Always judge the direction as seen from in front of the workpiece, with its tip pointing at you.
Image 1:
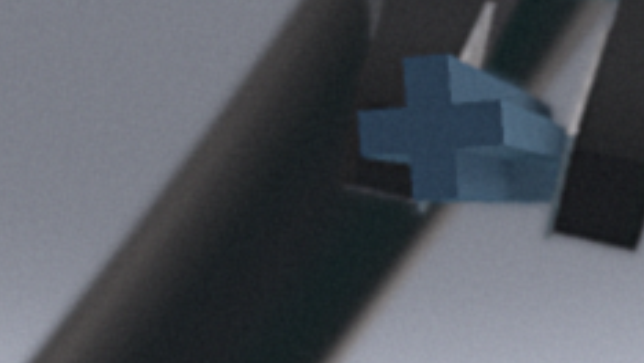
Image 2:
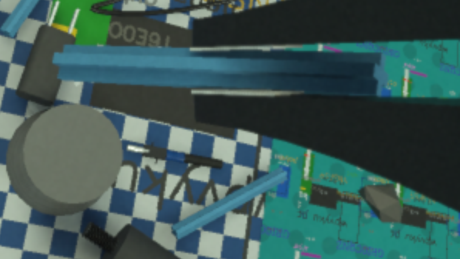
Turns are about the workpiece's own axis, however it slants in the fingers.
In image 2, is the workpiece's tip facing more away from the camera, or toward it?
away

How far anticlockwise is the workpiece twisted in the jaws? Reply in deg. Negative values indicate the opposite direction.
17.5

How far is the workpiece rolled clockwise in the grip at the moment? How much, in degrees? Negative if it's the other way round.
-17.5
